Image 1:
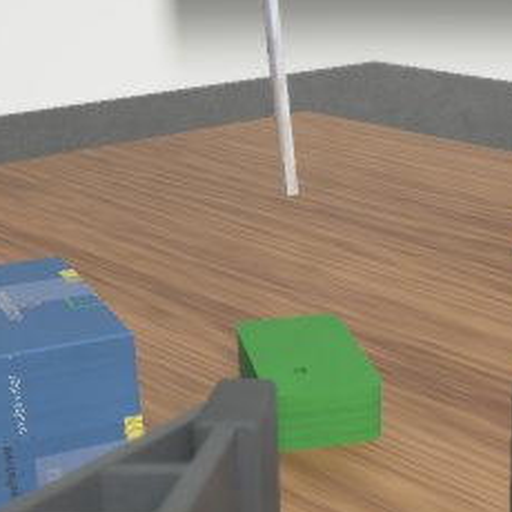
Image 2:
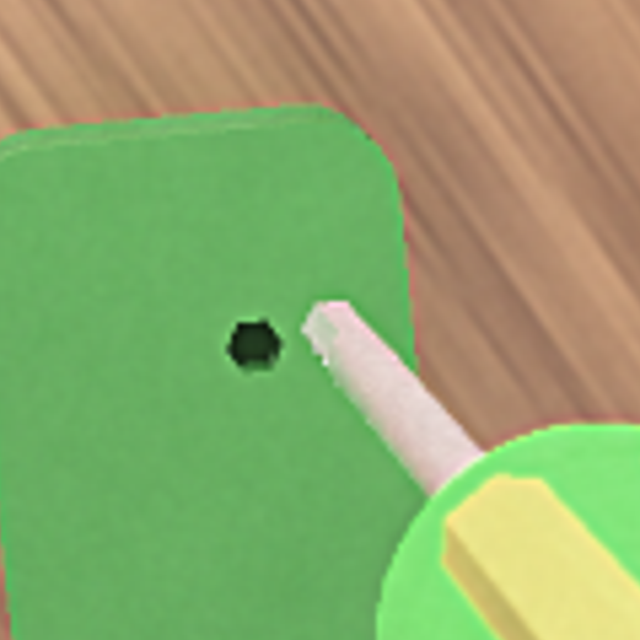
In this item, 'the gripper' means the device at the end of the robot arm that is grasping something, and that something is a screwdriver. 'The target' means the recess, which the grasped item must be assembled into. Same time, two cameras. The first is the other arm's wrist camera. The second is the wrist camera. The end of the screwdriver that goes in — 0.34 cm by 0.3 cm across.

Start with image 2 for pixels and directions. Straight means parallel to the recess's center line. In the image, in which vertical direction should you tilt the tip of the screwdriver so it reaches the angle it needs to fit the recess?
Down
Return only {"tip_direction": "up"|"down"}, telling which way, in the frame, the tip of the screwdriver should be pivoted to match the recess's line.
{"tip_direction": "down"}
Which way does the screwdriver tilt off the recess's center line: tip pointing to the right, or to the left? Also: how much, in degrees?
left, 4 degrees
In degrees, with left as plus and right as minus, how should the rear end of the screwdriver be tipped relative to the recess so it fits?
+4°
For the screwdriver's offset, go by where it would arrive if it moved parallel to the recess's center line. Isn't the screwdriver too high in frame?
Yes
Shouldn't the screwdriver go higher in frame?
No
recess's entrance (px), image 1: (300, 370)
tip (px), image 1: (290, 194)
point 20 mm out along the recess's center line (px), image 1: (297, 295)
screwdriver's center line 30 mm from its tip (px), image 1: (276, 60)
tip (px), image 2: (331, 327)
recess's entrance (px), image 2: (254, 346)
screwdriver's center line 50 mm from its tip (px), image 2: (488, 514)
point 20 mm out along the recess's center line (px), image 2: (274, 389)
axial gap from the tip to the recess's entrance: 47.1 mm
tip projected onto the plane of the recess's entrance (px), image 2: (276, 235)
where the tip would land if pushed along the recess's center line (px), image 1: (297, 382)
